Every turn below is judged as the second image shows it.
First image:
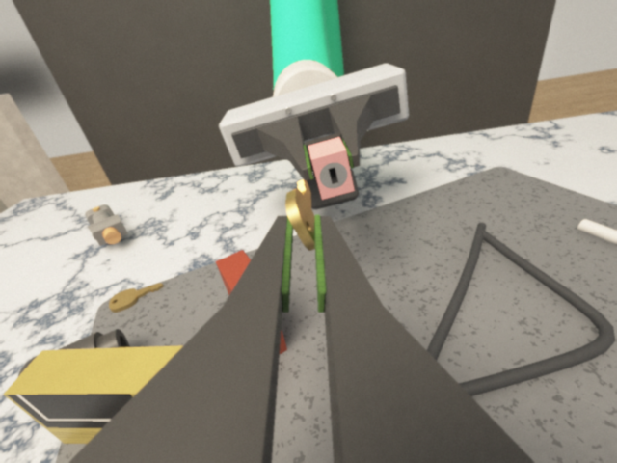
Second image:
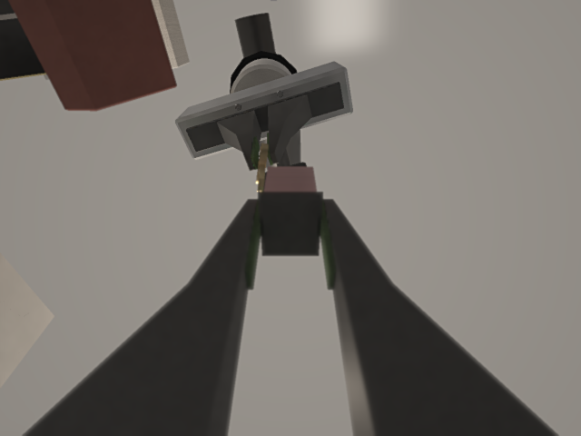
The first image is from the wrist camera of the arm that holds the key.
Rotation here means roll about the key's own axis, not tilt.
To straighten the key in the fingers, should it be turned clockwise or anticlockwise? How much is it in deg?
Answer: Anticlockwise, 27°
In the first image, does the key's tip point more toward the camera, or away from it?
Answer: Away
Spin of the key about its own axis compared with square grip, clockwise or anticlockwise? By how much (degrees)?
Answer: Clockwise, 27°
